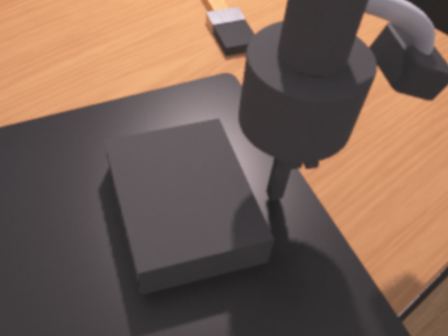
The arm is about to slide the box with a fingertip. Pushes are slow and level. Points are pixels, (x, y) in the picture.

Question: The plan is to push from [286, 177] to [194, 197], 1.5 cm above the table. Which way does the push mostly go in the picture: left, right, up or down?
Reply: left

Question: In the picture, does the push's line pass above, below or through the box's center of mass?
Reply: Through it

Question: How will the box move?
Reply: It slides along with almost no turn.
